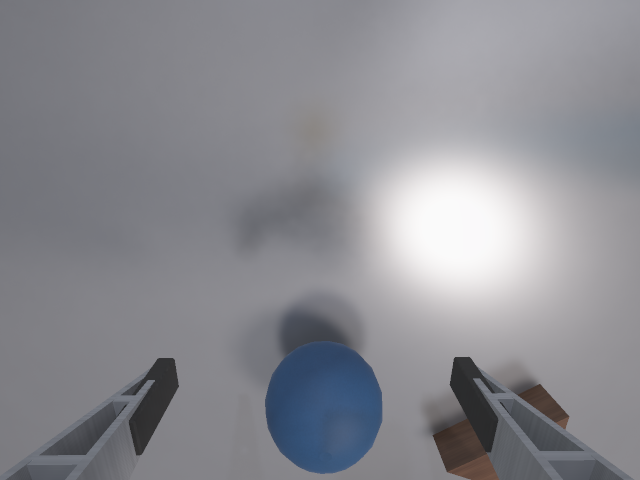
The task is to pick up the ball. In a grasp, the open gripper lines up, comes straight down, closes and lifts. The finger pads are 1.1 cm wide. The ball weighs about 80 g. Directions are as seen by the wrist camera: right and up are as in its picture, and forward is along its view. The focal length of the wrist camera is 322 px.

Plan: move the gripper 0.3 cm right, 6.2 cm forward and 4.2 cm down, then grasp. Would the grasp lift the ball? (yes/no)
yes
